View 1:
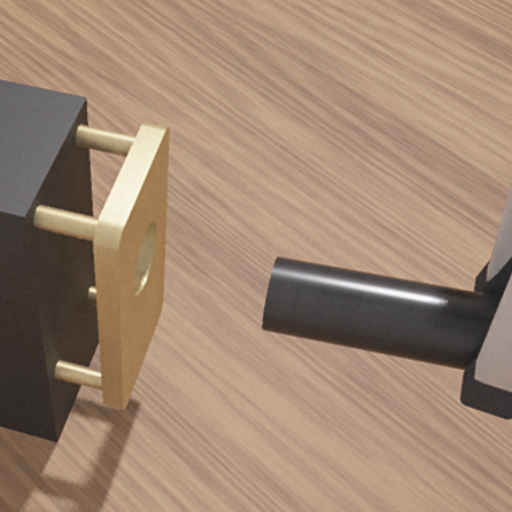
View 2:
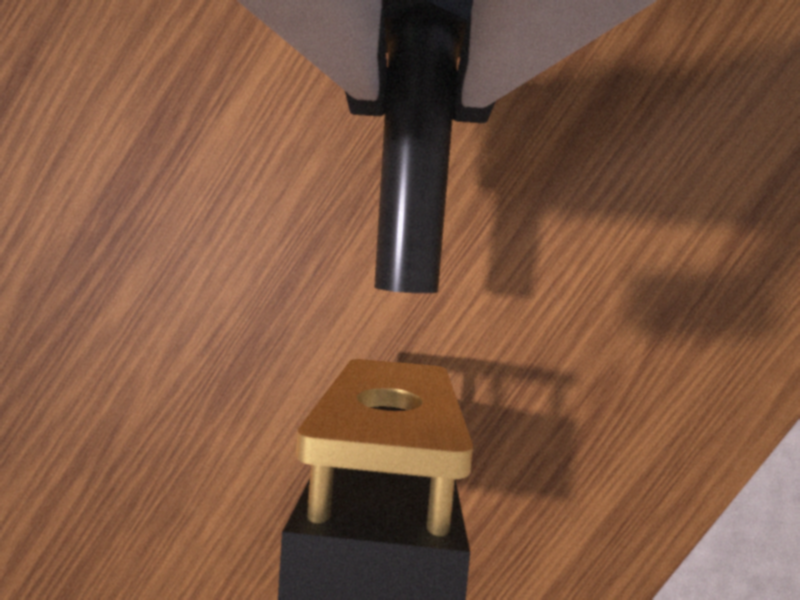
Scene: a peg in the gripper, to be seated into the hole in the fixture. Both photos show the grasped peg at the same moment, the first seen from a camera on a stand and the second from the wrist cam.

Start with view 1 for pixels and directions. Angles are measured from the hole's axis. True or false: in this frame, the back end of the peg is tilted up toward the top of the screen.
True
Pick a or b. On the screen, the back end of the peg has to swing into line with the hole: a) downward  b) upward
a
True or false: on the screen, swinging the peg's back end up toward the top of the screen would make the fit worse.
True
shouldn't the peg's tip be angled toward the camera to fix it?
yes
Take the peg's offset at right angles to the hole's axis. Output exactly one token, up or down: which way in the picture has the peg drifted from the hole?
down
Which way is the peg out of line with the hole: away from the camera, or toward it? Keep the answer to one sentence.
It is out of line toward the camera.
